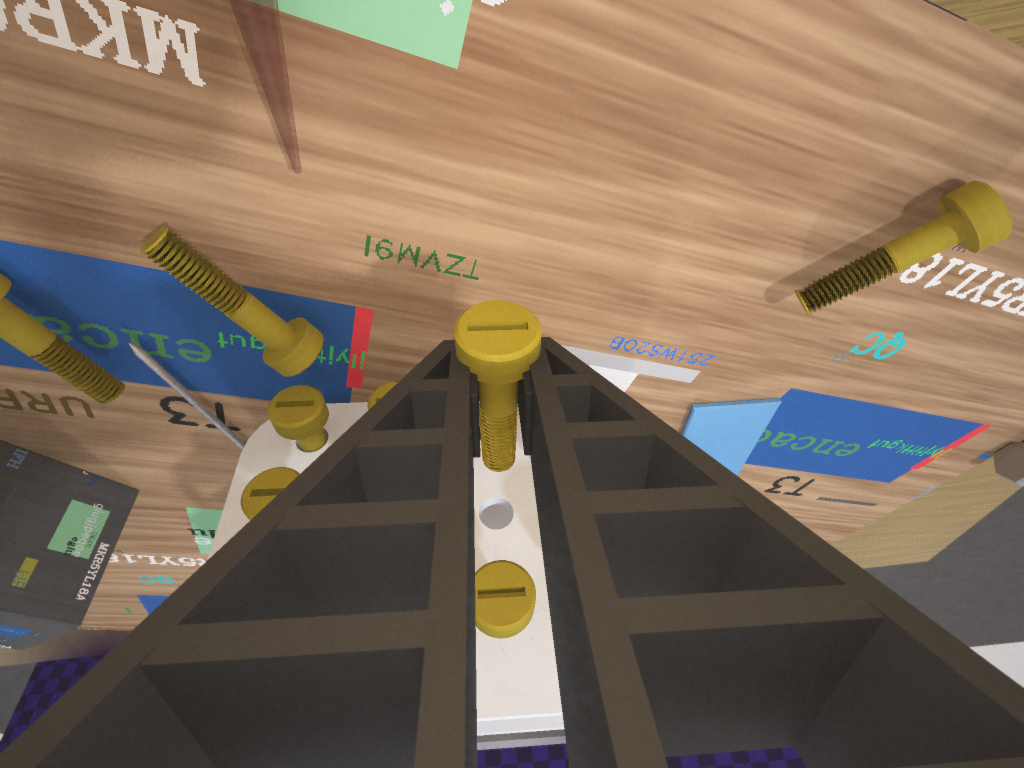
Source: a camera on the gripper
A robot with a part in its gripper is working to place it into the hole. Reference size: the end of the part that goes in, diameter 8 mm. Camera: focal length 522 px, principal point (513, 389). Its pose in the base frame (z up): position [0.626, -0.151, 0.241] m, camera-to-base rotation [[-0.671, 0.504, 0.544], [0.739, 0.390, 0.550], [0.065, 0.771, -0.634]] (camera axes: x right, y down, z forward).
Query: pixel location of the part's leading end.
(498, 458)
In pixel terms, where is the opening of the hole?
(496, 513)
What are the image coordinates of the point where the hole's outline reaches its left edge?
(479, 513)
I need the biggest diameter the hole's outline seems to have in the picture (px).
35 px
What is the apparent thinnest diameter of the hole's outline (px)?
32 px
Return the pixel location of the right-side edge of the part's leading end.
(515, 457)
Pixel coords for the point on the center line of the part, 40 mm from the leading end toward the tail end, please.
(497, 336)
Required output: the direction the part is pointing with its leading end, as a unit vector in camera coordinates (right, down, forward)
[-0.02, 0.64, 0.77]
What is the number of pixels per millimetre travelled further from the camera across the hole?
3.3
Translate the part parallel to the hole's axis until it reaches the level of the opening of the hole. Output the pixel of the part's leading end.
(498, 512)
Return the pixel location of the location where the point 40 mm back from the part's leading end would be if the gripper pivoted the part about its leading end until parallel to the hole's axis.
(498, 336)
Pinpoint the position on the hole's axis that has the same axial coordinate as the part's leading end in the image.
(495, 458)
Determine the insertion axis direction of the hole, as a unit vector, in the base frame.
[0.76, 0.66, 0.00]
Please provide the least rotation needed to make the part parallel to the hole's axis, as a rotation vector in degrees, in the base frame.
[0, 0, 0]
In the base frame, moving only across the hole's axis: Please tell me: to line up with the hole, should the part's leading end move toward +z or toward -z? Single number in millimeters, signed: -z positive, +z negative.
-0.1
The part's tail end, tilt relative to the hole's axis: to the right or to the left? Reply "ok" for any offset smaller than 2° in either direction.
ok
